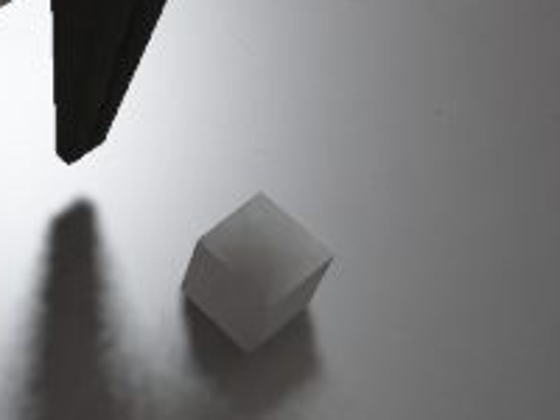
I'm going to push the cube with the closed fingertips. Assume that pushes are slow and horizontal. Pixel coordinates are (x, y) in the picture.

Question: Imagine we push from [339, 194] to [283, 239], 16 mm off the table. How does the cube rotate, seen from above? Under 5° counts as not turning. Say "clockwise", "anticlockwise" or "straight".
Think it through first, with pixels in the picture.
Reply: In the picture, it goes mostly left.
The center of mass is at [254, 272]. Projected to the push's height, it's at [261, 257].
The push's line passes through the center of mass.
Pushing left, through the center of mass, slides it with almost no turn.
Answer: straight
